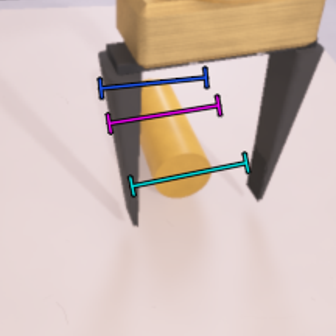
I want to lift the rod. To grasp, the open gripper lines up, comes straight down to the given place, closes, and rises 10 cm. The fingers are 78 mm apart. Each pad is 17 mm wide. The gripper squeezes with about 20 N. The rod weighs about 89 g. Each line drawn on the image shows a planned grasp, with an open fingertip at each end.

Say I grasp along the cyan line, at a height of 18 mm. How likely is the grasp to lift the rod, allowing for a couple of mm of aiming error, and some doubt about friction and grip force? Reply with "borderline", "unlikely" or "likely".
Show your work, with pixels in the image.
Open fingertips: (132, 186) and (246, 162)
Way in: clear.
The fingers overlap it by 19 mm from their tips.
Width at the pads: 37 mm
Once gripped, the pads press on it head-on.
Weight: about 89 g
Center of mass: (165, 134), 42 mm horizontally from the middle of where it's gripped
The pads can hold that.
Answer: likely
